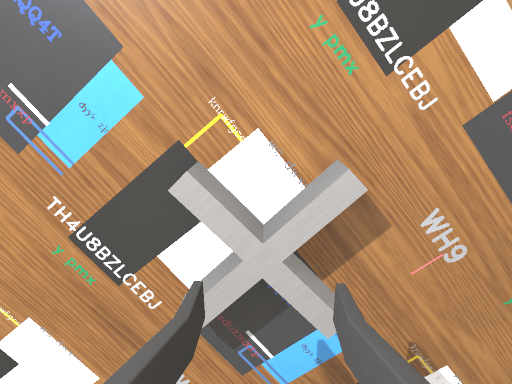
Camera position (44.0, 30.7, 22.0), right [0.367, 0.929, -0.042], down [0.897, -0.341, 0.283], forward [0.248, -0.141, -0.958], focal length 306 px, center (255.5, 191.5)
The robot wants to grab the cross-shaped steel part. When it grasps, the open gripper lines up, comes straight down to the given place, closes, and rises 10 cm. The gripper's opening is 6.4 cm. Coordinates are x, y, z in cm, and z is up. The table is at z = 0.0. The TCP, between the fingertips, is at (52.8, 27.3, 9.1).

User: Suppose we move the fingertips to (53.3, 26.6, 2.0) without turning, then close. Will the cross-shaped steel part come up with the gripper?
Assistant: Yes.

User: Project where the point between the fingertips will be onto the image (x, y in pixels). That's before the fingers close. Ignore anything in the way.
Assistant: (262, 248)

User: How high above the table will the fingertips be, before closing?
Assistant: 2.0 cm
